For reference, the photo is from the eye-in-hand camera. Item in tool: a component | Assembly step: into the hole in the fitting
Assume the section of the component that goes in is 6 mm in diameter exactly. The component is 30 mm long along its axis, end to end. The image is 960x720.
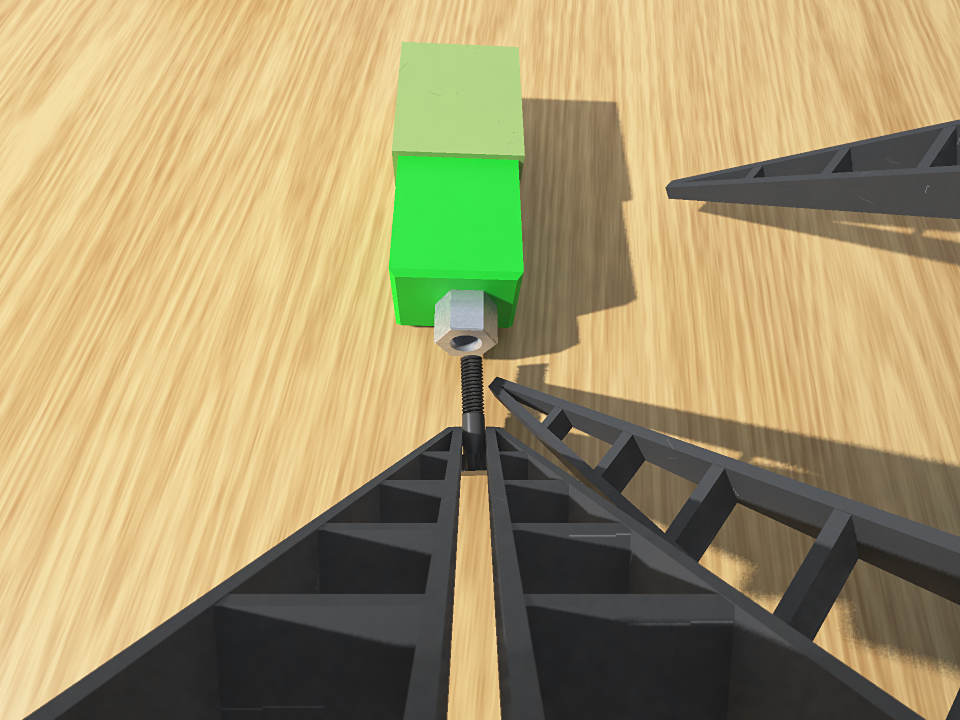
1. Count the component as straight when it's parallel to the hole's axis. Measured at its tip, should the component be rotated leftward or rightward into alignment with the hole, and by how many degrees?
Rightward, 2.0°
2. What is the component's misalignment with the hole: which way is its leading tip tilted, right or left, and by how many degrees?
Left, 2.0 degrees
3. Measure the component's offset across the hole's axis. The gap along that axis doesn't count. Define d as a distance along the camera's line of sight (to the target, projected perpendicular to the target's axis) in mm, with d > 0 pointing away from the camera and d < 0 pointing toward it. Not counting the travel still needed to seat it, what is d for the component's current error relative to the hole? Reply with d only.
1
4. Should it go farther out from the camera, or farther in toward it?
Farther in toward the camera, 1 mm.
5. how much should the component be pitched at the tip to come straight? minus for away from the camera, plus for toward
-11.7°
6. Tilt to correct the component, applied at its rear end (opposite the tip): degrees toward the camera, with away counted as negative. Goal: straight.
11.7°
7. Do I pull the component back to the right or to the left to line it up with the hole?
left
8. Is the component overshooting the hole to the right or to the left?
right
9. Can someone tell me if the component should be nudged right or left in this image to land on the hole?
It should be nudged left.
